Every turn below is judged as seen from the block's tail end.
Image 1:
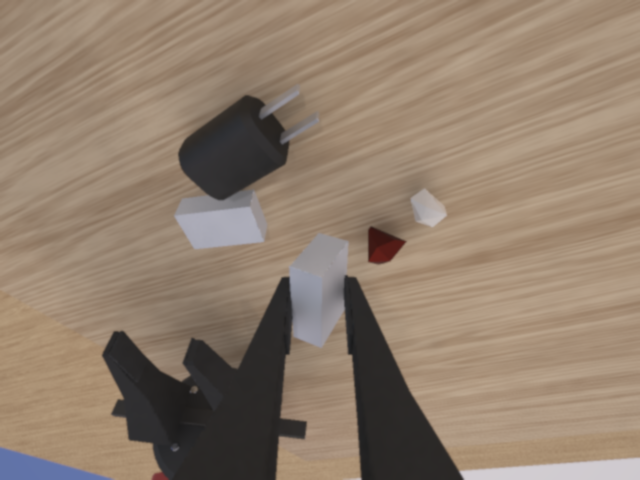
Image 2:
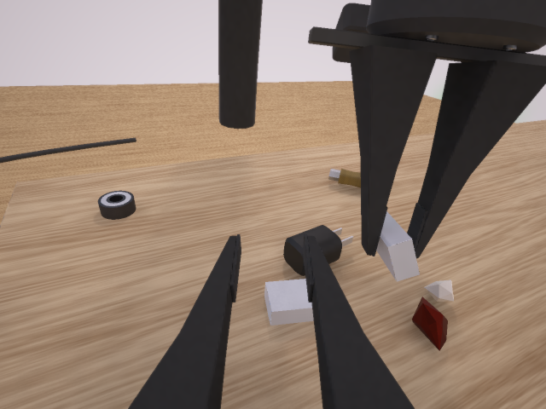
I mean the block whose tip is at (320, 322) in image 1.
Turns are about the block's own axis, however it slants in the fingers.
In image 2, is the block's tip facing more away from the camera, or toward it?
Toward
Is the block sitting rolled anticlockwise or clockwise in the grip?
Clockwise
